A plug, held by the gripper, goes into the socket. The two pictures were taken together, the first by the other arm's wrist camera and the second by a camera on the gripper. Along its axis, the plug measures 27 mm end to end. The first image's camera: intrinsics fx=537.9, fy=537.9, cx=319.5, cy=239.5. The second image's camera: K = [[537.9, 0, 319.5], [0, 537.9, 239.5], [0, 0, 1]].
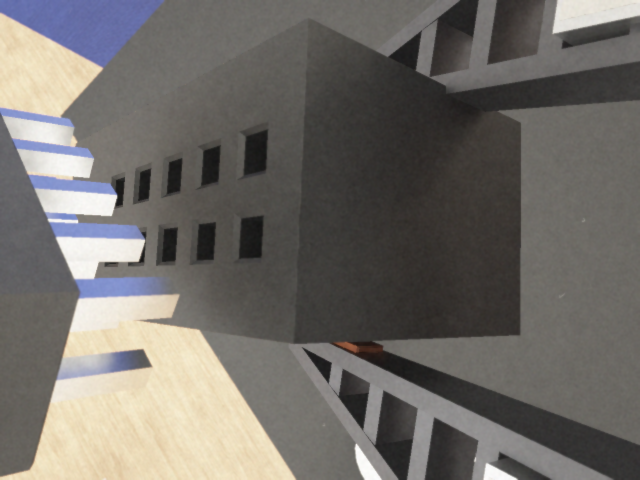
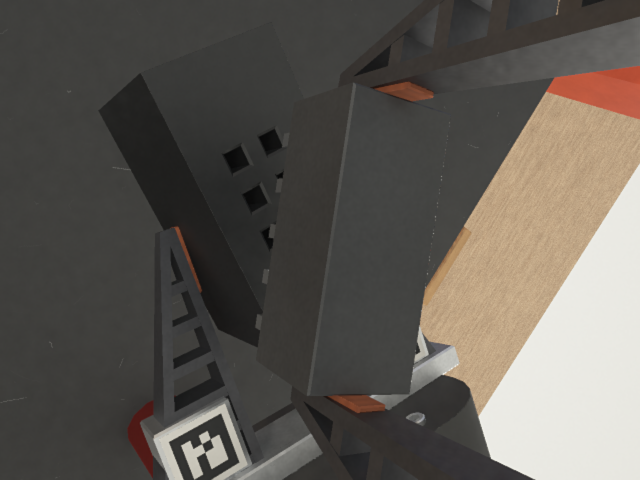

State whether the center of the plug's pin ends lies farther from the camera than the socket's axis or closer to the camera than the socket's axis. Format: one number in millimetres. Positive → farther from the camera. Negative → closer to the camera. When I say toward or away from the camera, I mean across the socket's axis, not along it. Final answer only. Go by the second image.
-3.0

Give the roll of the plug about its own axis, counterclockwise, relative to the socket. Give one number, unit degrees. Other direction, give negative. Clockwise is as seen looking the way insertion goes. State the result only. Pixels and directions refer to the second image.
-36

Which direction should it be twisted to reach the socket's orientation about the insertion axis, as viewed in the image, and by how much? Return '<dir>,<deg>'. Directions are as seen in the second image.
counterclockwise,36

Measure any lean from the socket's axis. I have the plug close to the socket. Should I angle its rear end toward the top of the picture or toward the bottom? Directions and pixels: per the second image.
Top

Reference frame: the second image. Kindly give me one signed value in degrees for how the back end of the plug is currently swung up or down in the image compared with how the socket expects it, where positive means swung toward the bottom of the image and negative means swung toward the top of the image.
+2°

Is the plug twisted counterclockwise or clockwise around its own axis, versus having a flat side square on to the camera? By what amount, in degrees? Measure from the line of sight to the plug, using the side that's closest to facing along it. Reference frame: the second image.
0 deg

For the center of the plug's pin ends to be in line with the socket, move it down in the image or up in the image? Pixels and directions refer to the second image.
up

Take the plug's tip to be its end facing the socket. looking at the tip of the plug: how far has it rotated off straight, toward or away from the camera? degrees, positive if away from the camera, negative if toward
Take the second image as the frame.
+3°

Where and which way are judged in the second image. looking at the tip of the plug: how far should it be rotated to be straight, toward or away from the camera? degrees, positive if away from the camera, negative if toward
-3°
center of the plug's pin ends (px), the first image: (101, 232)
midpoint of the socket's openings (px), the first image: (169, 209)
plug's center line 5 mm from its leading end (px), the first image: (50, 230)
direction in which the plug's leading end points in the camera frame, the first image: [0.74, 0.03, 0.68]
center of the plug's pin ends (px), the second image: (295, 234)
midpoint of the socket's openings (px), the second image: (290, 225)
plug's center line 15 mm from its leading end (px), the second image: (338, 240)
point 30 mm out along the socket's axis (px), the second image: (390, 227)
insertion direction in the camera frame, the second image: [-0.54, -0.03, 0.84]
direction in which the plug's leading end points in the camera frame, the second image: [-0.48, -0.07, 0.87]
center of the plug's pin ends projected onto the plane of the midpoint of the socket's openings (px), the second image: (276, 233)
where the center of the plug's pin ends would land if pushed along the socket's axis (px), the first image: (166, 239)

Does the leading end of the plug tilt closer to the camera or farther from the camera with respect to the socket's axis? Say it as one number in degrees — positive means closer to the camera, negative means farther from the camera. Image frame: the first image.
-1

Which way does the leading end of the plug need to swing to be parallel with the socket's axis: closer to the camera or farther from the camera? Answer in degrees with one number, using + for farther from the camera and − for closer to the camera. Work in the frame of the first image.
-1
